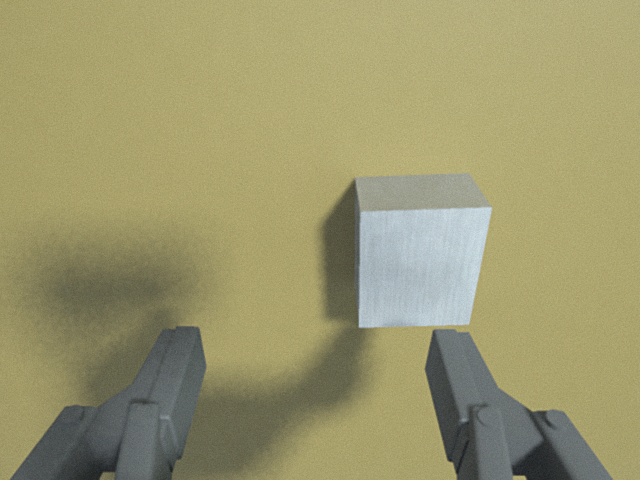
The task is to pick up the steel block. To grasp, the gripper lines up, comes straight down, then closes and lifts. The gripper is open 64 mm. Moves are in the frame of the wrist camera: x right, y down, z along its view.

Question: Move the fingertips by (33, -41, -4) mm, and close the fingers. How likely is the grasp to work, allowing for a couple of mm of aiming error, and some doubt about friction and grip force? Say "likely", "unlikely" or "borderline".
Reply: borderline
